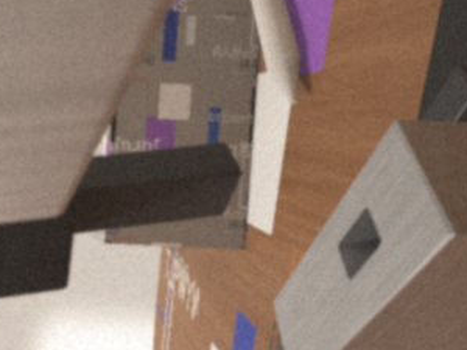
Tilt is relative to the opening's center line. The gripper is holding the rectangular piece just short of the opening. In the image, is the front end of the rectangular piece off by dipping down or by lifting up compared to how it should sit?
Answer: up

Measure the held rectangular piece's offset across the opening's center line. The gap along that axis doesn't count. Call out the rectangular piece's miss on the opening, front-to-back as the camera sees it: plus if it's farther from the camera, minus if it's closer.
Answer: -1.4 mm

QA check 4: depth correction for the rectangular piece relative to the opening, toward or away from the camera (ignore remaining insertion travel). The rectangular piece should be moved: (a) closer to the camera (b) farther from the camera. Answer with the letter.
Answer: b

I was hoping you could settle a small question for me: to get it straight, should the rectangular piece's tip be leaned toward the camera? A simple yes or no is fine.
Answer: Yes

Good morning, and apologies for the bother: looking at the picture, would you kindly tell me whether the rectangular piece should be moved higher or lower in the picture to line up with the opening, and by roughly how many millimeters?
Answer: Lower, by 9.7 mm
